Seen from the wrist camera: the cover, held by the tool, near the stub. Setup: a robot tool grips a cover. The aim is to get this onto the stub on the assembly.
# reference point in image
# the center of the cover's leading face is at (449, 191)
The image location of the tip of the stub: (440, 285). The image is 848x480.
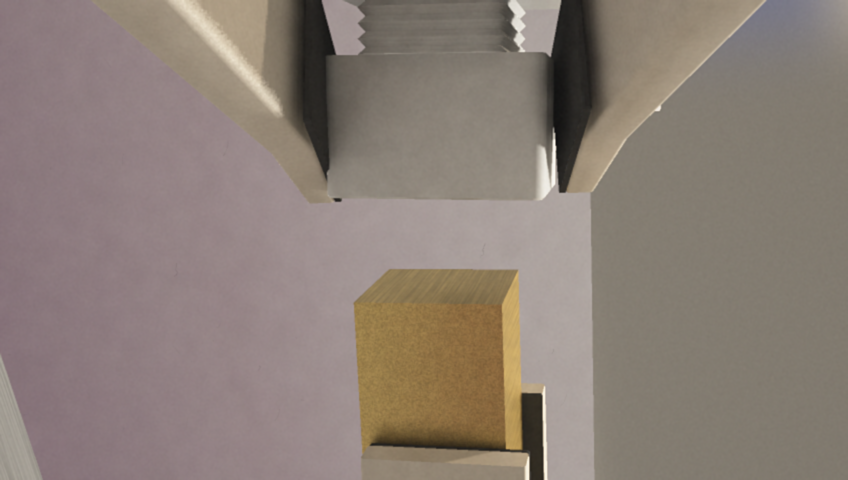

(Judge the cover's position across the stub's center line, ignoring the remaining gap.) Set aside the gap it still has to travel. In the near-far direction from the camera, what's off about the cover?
It's too far from the camera.

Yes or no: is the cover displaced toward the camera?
No

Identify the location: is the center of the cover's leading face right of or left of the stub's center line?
right

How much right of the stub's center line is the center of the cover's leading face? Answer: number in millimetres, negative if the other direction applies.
+1.9

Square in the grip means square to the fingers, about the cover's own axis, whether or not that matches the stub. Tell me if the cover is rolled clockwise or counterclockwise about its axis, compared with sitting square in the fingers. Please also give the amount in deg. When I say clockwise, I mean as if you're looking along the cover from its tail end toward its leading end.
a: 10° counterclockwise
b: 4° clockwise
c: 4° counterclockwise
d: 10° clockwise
d

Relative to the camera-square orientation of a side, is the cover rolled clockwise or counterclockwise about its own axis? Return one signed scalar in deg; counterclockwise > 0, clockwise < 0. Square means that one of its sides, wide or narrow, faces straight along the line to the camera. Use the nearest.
-9

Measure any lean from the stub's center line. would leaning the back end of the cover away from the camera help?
no

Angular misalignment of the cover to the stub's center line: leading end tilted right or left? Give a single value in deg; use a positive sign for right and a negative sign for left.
-2

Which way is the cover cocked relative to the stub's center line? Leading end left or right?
left

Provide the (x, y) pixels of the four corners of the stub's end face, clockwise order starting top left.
(353, 302), (389, 268), (518, 269), (502, 304)

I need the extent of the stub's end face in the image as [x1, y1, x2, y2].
[353, 268, 518, 304]

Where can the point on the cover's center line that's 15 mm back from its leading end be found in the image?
(449, 95)

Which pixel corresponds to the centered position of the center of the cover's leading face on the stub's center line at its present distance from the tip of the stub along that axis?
(437, 204)

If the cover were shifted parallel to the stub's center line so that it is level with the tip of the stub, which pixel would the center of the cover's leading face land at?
(452, 265)
